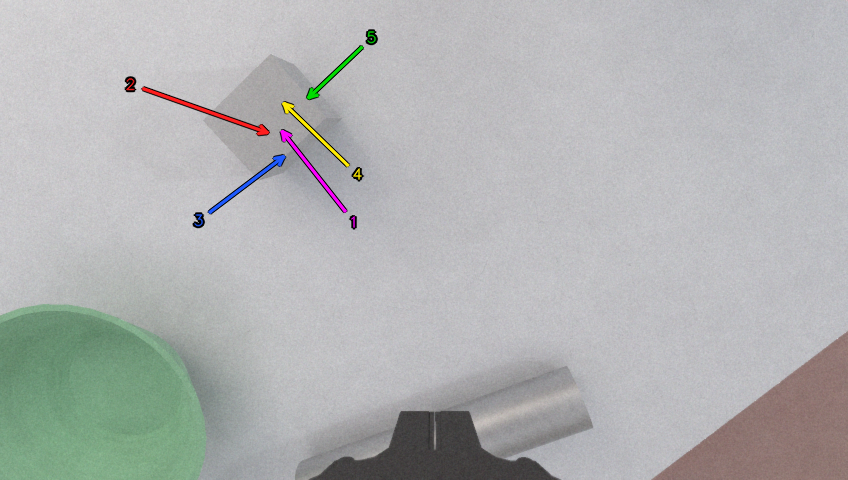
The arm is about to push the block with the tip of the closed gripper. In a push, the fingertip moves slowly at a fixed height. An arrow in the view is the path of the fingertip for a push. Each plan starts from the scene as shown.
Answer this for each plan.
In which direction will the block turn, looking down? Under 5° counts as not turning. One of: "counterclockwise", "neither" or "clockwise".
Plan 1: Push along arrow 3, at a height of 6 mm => counterclockwise
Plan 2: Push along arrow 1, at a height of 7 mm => clockwise
